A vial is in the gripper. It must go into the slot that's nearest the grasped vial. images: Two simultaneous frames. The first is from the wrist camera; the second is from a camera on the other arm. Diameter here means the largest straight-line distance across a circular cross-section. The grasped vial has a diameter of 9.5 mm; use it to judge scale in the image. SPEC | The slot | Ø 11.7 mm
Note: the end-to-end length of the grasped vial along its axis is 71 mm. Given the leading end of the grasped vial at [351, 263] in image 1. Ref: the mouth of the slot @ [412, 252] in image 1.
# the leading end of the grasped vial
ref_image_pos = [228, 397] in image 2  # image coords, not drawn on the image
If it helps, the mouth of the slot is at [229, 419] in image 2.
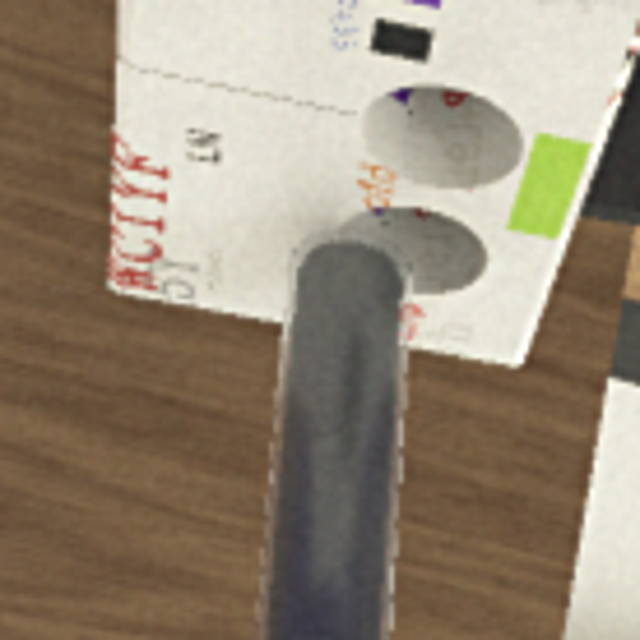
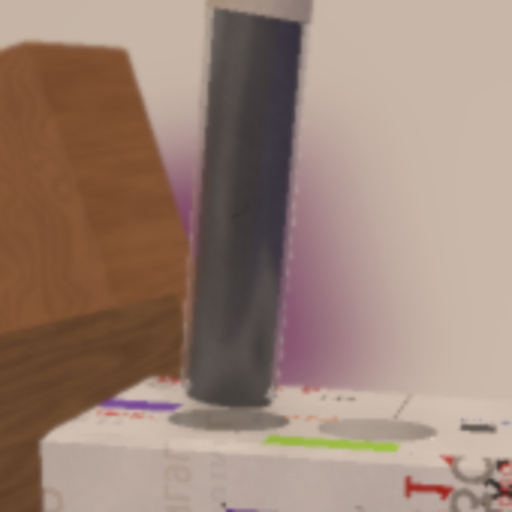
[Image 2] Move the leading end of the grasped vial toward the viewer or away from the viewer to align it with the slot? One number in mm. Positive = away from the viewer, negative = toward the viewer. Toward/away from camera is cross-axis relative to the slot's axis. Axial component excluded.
-5
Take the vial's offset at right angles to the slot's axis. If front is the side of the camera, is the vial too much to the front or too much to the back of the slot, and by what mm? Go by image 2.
Too much to the back, 5 mm.
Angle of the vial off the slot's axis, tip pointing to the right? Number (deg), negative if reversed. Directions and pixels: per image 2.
-5
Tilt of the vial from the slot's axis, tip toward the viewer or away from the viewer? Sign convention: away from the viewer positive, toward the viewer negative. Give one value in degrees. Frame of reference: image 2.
3
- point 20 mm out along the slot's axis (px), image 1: [387, 484]
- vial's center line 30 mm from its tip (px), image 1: [325, 604]
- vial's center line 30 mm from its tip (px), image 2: [253, 81]
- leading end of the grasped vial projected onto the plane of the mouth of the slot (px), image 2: [228, 411]
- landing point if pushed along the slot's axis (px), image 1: [353, 248]
